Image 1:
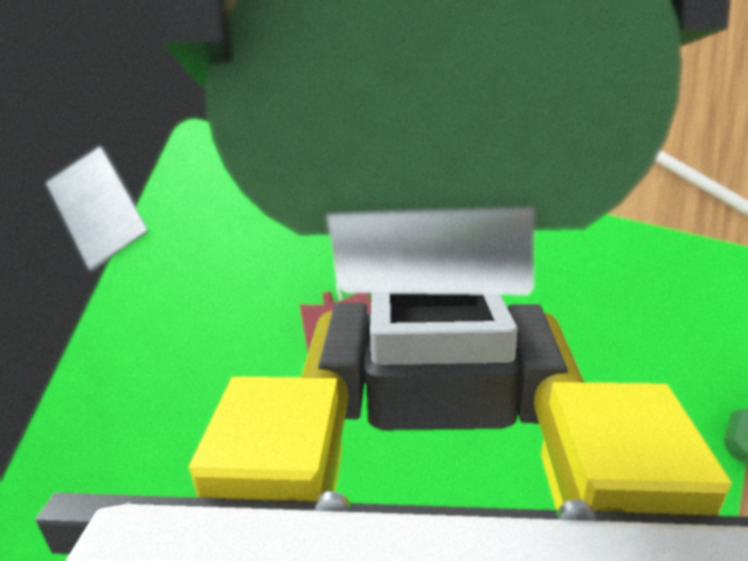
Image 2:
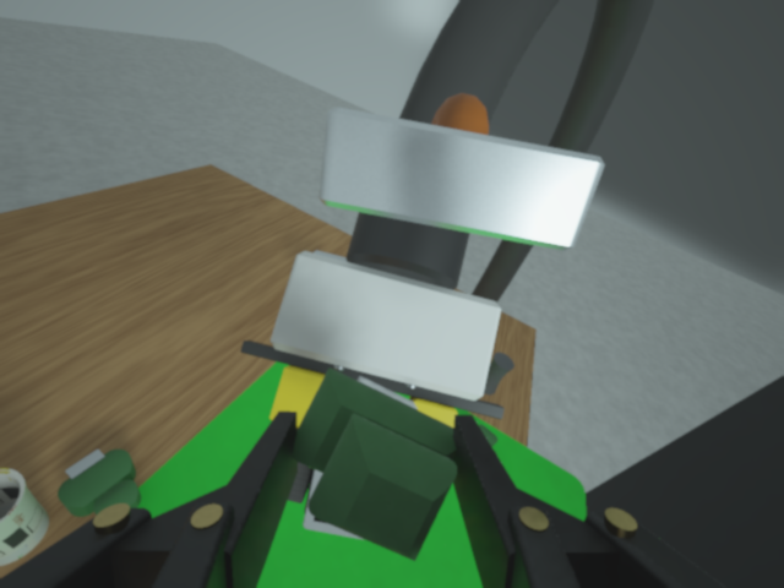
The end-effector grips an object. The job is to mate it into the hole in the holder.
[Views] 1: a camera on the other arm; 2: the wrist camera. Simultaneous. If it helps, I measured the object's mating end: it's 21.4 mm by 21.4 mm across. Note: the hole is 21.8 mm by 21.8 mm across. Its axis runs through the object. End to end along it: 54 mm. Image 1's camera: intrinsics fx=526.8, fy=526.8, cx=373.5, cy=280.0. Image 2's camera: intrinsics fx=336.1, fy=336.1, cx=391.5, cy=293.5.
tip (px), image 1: (446, 260)
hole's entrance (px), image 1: (437, 301)
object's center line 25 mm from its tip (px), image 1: (432, 45)
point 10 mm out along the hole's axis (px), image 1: (438, 259)
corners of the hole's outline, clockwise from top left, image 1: (389, 284), (478, 282), (495, 321), (389, 323)
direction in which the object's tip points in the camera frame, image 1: [0.11, 0.92, 0.37]
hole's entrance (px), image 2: (343, 500)
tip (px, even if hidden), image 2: (372, 415)
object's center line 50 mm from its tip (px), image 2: (386, 501)
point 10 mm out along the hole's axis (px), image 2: (341, 515)
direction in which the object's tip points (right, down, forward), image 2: [-0.11, 0.01, 0.99]
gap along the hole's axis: 26.2 mm
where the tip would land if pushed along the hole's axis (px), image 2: (374, 395)
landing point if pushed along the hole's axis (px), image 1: (442, 430)
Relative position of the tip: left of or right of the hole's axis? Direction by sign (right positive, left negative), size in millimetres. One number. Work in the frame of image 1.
1.3
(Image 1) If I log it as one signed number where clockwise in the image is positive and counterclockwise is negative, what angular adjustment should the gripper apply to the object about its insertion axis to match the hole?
-15°
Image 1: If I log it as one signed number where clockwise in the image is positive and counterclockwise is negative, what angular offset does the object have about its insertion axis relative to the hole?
15°
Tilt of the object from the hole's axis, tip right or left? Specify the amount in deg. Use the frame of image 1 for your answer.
right, 5 deg
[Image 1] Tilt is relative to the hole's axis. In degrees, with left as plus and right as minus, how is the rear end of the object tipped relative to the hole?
+5°
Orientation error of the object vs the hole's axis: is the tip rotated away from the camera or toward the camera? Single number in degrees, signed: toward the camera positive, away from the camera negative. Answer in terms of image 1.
-1
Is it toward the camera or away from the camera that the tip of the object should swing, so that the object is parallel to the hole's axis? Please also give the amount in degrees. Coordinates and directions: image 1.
toward, 1 deg
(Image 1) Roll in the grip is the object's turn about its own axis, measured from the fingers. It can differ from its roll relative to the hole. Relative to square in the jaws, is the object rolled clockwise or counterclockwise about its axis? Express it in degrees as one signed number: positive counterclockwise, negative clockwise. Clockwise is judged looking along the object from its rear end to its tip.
-25
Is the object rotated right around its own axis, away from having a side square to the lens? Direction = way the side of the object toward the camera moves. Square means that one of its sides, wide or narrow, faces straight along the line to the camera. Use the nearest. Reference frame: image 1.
no
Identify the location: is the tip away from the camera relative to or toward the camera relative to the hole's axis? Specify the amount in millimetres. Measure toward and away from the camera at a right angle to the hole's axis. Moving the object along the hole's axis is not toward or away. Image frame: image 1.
toward, 46.1 mm
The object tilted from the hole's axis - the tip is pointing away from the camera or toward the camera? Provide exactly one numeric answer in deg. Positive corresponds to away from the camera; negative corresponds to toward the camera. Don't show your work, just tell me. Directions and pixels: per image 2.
0
